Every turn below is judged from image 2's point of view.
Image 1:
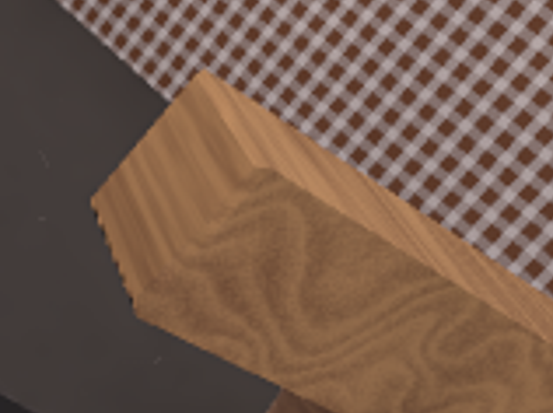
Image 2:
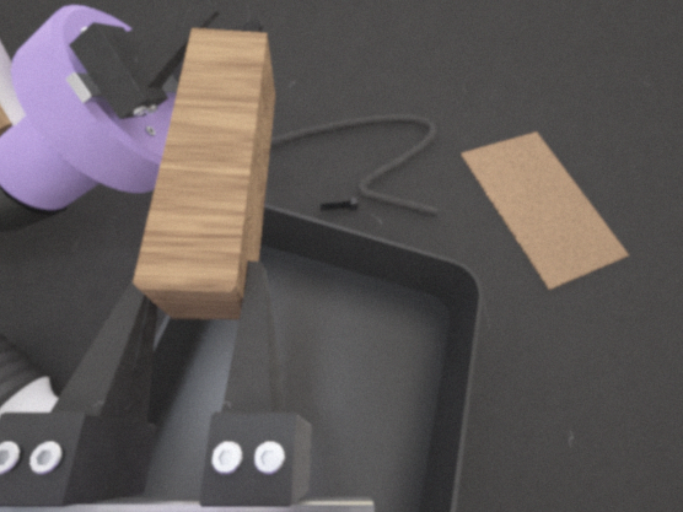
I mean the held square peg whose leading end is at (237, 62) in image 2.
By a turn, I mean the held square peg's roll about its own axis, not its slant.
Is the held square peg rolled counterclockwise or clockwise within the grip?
clockwise
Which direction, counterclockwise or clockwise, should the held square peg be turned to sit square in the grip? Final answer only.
counterclockwise
